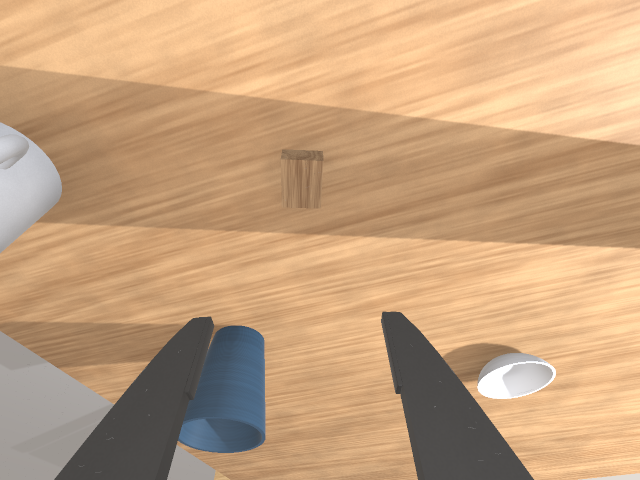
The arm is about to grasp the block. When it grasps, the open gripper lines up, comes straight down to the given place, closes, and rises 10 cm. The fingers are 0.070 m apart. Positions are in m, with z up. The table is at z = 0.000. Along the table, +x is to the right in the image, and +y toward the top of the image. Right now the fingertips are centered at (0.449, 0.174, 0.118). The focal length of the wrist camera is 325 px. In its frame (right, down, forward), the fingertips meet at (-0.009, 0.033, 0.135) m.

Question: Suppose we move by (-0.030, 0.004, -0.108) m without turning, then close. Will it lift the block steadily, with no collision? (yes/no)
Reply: no

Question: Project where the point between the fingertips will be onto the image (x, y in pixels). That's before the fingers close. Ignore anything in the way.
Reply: (258, 182)

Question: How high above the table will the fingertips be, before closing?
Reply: 0.010 m
